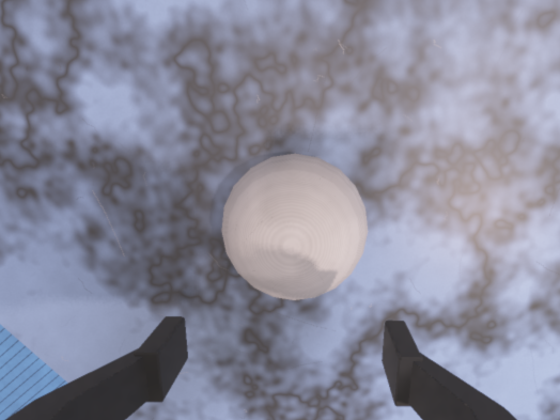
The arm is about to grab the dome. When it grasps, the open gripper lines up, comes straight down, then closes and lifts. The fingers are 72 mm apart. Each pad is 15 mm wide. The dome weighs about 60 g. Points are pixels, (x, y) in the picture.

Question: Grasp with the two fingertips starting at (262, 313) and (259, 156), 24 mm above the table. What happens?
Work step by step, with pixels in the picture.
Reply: Way in: clear.
The fingers overlap it by 12 mm from their tips.
They meet a corner or a slope.
That's too steep for friction to hold.
Answer: It slips out of the fingers as they lift.
